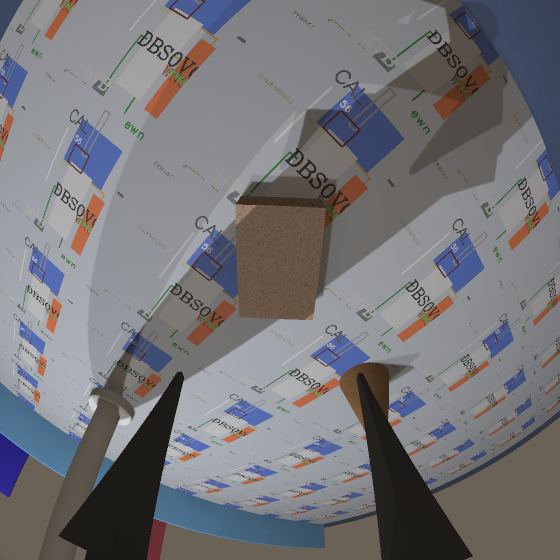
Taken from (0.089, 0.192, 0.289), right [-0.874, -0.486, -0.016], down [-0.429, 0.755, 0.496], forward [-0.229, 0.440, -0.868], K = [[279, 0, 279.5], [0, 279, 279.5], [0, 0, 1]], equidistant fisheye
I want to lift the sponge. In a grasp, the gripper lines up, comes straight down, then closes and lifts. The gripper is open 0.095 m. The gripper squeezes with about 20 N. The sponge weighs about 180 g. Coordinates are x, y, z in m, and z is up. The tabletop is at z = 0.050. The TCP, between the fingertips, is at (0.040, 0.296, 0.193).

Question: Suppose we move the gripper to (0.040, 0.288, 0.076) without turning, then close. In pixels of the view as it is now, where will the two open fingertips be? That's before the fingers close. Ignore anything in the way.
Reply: (225, 266) and (334, 265)

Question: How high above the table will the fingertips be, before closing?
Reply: 0.026 m

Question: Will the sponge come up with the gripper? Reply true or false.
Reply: true

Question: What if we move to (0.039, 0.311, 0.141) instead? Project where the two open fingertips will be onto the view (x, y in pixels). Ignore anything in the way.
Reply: (198, 333) and (331, 333)

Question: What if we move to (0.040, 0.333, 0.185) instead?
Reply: (172, 395) and (317, 400)
